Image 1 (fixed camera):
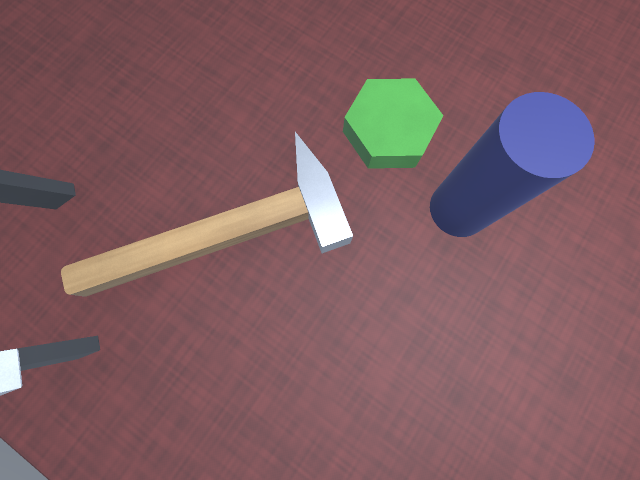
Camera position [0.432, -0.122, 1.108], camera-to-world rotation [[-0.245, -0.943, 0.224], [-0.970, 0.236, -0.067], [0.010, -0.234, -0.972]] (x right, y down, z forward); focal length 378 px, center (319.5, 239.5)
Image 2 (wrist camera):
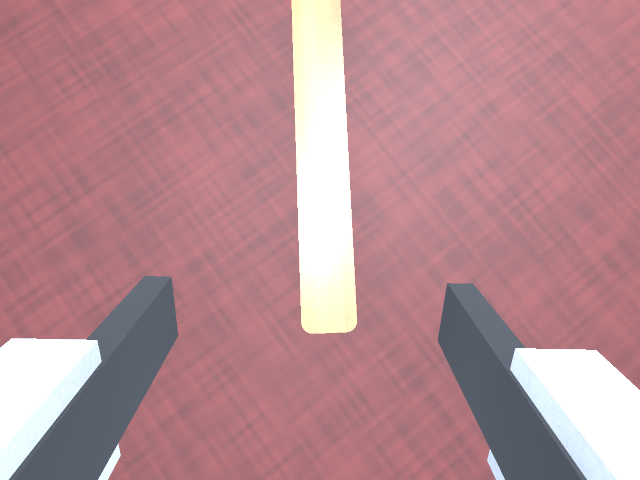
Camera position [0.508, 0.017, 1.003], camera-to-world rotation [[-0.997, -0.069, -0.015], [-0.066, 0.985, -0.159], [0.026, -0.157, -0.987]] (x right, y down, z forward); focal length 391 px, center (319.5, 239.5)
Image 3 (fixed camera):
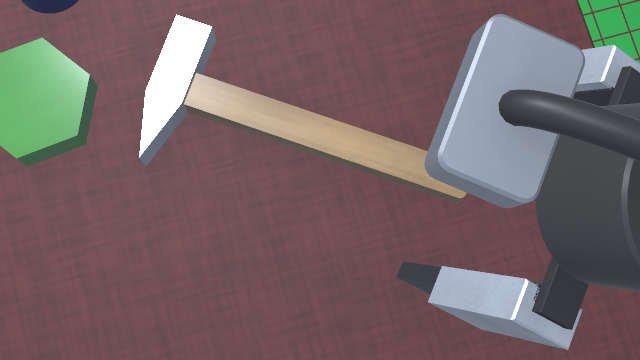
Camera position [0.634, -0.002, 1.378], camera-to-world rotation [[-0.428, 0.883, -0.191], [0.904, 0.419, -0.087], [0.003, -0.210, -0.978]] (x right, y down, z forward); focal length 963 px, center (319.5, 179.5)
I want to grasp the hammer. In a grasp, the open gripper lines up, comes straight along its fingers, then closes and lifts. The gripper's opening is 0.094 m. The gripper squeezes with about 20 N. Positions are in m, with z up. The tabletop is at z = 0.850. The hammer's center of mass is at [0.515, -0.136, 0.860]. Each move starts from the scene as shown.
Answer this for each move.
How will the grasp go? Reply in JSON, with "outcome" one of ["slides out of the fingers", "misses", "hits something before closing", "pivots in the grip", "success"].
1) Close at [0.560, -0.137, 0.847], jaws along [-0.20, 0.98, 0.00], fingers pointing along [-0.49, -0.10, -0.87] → {"outcome": "hits something before closing"}
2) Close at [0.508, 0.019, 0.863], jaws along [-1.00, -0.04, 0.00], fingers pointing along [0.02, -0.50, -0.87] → {"outcome": "pivots in the grip"}
